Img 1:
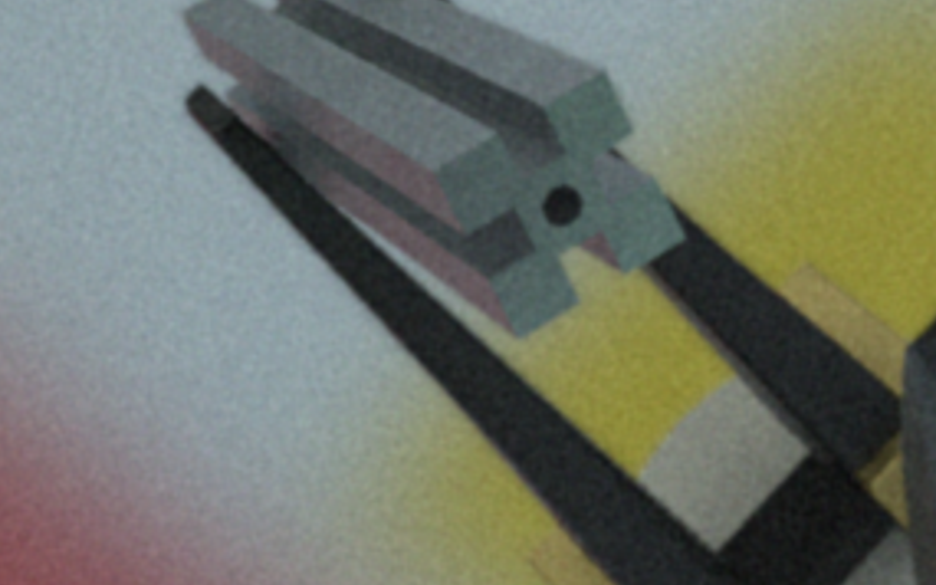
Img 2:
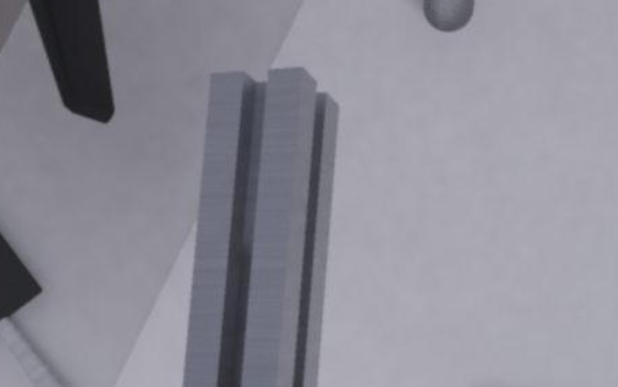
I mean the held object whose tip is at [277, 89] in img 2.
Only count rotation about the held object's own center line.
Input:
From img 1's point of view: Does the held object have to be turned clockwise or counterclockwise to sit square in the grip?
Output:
Counterclockwise
